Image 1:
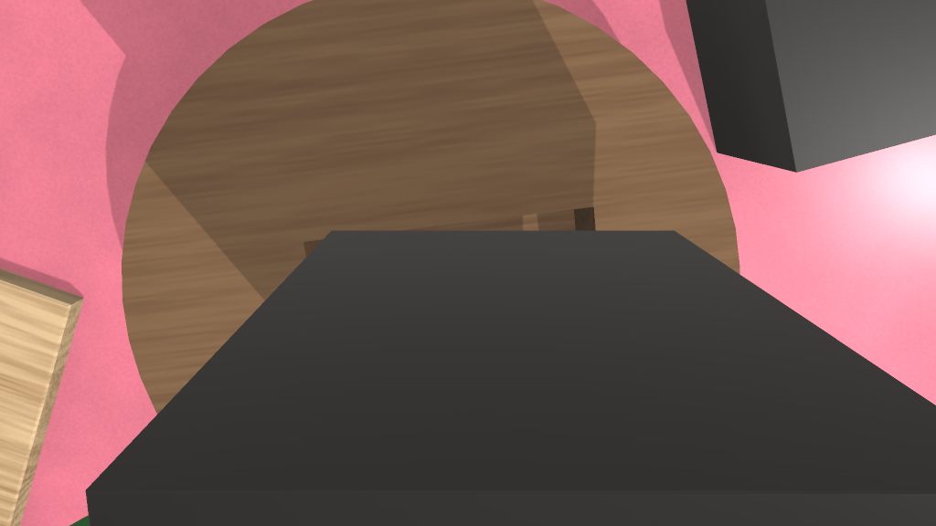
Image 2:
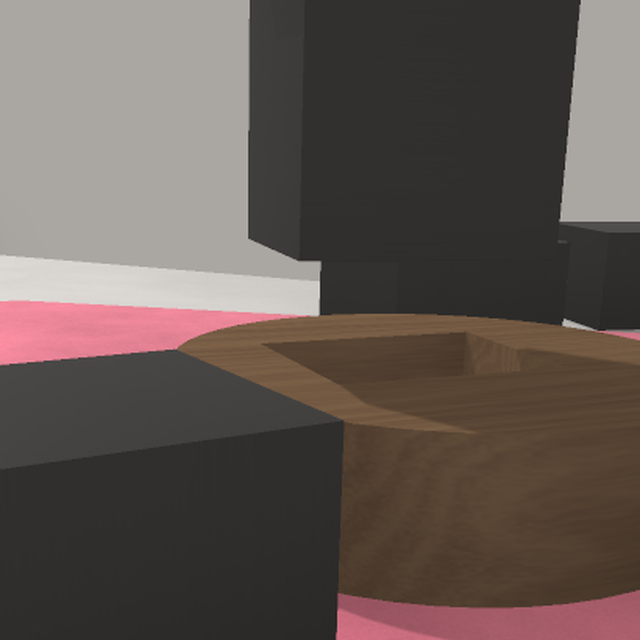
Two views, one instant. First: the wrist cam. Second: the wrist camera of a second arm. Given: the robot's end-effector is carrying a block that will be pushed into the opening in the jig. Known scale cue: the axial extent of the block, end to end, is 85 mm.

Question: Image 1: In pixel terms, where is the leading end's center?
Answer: [501, 355]
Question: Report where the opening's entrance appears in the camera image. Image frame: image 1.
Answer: [461, 332]
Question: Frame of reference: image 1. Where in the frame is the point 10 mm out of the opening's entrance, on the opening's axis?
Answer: [461, 348]
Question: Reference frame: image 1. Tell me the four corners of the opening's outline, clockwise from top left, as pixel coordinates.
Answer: [303, 241], [593, 206], [611, 417], [339, 448]
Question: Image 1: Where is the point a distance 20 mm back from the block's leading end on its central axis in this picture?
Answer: [507, 401]
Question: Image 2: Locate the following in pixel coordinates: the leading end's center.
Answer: [394, 248]
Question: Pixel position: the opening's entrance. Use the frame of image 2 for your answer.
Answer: [410, 355]
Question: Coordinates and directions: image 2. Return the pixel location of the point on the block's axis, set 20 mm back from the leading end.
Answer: [398, 158]
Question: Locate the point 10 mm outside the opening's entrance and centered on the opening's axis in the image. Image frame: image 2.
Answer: [412, 314]
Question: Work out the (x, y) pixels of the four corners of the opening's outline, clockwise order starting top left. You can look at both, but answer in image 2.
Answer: [260, 343], [466, 331], [570, 367], [338, 384]
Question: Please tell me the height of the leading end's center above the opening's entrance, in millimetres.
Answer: 25.9
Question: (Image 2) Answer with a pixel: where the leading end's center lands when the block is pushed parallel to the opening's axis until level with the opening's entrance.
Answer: [389, 359]
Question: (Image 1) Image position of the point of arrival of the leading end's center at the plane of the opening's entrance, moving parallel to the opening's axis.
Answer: [495, 312]
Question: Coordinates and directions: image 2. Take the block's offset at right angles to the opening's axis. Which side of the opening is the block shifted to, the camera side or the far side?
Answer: The camera side, 6.6 mm.
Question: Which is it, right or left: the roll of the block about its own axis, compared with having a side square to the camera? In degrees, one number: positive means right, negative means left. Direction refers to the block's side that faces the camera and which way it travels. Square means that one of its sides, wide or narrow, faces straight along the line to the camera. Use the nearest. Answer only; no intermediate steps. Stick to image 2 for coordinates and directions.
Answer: +21.1
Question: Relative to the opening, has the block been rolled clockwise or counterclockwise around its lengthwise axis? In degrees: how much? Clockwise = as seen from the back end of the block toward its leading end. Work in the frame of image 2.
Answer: 7.0 degrees clockwise
